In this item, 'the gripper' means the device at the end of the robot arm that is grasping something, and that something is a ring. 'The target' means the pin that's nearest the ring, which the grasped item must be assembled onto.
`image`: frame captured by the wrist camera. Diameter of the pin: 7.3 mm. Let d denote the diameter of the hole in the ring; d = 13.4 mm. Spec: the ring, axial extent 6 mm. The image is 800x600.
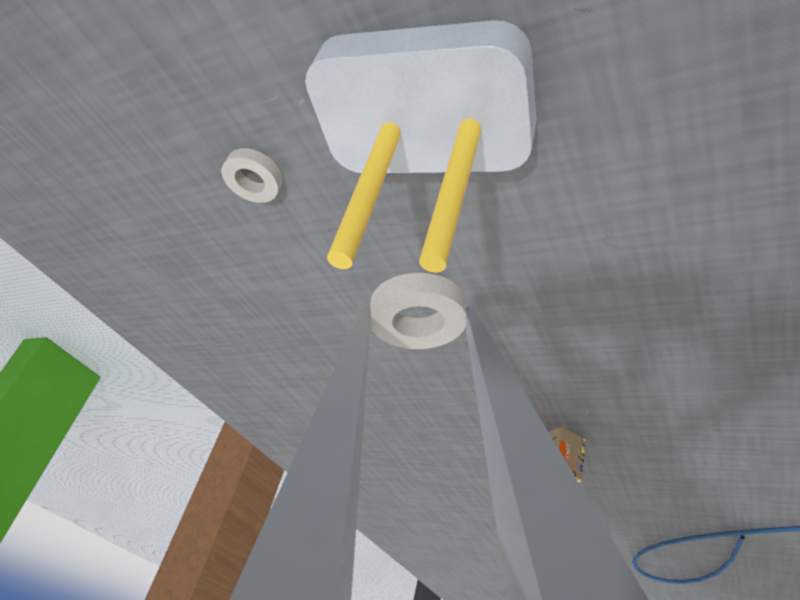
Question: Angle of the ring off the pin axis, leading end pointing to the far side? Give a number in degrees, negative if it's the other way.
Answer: 3
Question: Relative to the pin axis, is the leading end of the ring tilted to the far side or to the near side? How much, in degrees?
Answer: 3° to the far side
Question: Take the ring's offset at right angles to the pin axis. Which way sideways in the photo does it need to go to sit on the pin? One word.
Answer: right
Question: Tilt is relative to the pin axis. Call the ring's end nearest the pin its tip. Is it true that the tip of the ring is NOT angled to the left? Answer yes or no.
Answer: no
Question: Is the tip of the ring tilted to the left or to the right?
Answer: The tip is tilted to the left.
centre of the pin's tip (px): [432, 263]
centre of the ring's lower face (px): [417, 302]
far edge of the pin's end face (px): [430, 271]
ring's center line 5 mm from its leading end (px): [418, 318]
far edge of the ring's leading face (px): [410, 329]
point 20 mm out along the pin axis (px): [416, 322]
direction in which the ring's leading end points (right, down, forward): [0.00, -0.79, 0.62]
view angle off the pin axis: 51°
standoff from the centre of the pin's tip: 13.7 mm
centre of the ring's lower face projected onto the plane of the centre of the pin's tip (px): [429, 263]
